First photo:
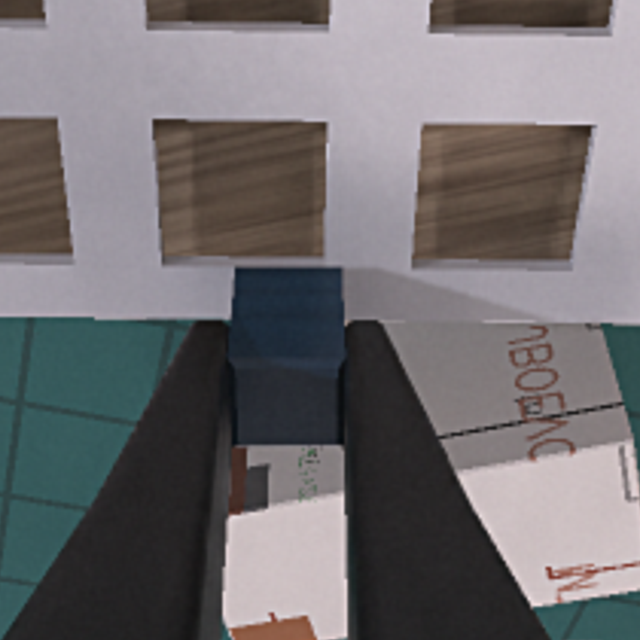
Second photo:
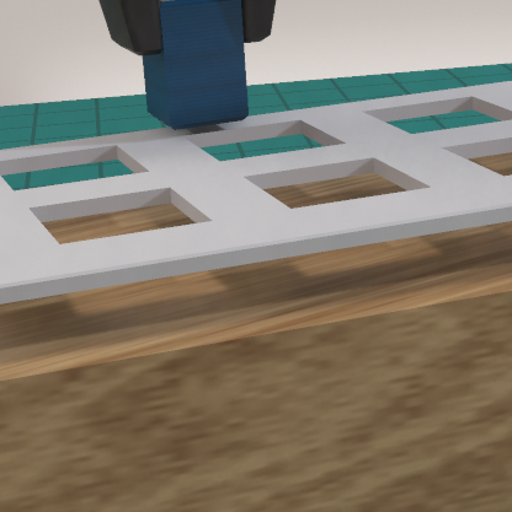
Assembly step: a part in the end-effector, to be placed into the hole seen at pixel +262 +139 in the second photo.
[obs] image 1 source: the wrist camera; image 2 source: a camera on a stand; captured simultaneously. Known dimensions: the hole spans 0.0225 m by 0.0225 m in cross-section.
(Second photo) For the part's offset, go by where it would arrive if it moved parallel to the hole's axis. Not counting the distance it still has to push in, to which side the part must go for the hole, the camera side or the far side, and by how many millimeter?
To the camera side, 14.2 mm.
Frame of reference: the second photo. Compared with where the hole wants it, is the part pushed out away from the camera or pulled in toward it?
Pushed out
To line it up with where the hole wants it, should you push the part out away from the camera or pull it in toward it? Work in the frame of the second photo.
Pull in
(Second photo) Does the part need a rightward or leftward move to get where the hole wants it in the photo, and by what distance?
Rightward, 11.1 mm
